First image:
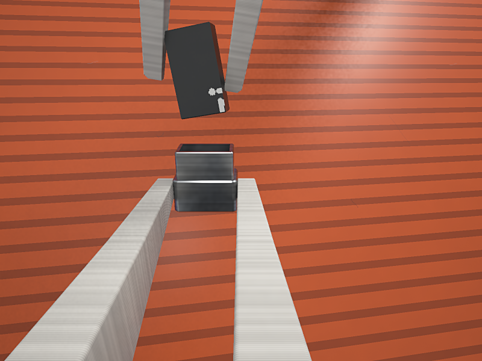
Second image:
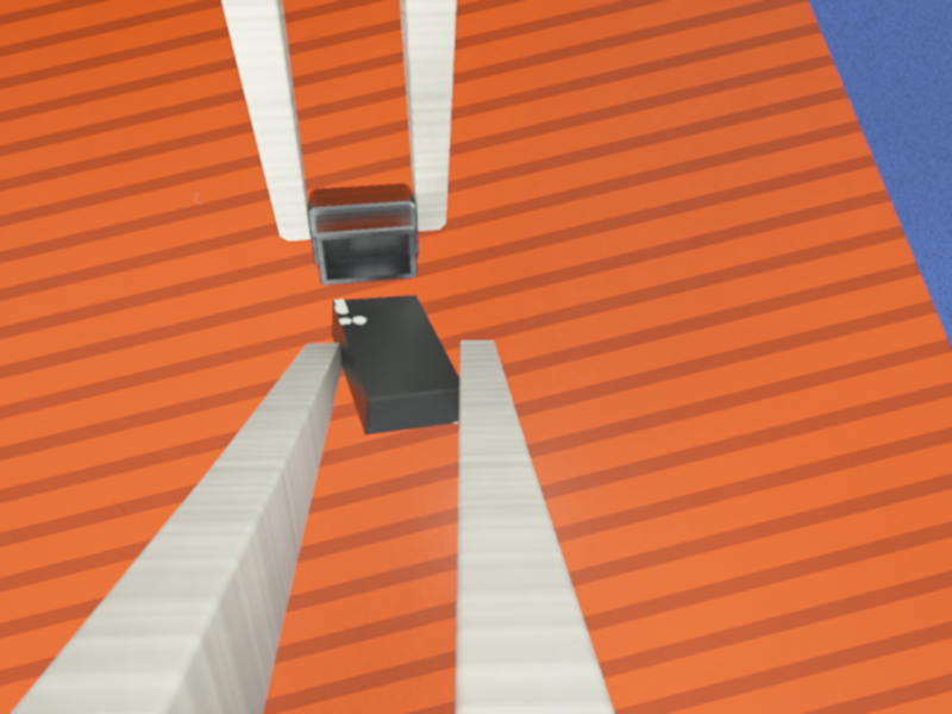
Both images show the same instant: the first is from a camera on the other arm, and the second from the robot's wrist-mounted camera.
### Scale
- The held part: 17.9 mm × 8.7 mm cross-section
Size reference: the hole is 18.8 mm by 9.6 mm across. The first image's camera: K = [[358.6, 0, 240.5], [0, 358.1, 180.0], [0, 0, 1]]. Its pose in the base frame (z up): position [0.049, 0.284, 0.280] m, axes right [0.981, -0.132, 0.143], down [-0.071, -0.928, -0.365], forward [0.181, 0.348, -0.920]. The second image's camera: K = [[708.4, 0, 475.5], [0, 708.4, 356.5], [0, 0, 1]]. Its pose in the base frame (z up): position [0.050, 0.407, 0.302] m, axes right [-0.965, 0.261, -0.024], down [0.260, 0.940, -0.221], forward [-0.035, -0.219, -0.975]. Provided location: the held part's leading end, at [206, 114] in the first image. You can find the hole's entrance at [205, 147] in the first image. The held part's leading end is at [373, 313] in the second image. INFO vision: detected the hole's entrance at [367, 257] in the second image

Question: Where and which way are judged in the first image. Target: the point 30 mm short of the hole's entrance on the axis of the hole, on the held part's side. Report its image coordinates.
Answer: [202, 66]
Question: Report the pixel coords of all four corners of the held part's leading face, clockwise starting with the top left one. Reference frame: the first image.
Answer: [181, 119], [187, 116], [229, 109], [226, 112]
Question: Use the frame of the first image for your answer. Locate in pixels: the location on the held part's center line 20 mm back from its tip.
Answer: [195, 62]
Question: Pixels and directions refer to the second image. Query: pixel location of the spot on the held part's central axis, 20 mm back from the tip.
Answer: [397, 370]
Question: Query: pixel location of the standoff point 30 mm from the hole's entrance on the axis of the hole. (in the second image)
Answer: [375, 326]
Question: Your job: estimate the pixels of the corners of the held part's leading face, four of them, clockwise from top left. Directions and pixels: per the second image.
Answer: [332, 299], [415, 293], [412, 327], [331, 333]
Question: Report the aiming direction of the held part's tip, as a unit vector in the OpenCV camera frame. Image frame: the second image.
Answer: [-0.34, -0.59, 0.73]
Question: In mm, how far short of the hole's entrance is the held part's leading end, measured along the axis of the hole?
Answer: 11 mm
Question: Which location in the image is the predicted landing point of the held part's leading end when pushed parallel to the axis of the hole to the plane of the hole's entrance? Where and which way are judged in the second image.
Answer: [370, 289]
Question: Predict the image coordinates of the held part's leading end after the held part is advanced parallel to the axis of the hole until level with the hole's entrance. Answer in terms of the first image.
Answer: [207, 142]
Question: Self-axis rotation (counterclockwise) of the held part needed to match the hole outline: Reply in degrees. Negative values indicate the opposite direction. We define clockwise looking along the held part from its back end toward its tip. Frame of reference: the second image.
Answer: 7
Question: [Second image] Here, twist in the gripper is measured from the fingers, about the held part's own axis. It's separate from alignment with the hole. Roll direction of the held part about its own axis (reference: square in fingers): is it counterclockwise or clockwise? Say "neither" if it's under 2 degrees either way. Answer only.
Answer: clockwise
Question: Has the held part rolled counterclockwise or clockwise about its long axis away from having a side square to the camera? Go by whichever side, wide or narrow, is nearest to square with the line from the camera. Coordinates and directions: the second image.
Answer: clockwise
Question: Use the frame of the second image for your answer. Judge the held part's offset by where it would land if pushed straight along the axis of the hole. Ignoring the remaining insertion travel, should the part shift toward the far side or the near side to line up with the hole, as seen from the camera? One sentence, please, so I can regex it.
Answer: It should shift toward the near side.
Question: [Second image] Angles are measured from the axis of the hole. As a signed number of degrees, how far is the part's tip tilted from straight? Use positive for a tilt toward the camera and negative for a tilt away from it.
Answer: +6°
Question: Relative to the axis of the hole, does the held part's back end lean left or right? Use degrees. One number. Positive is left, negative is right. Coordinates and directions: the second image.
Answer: -10
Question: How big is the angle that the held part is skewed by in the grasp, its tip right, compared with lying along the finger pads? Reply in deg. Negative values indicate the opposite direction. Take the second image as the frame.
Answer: -19
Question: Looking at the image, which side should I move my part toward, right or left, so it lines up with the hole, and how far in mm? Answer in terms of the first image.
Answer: Left, 1 mm
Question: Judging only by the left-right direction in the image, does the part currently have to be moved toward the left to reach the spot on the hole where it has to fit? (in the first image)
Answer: Yes
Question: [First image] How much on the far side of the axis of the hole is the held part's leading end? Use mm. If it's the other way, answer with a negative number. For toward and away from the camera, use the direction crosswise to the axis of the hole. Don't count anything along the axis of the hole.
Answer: 8
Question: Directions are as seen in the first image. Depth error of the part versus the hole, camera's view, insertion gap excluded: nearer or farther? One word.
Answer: farther
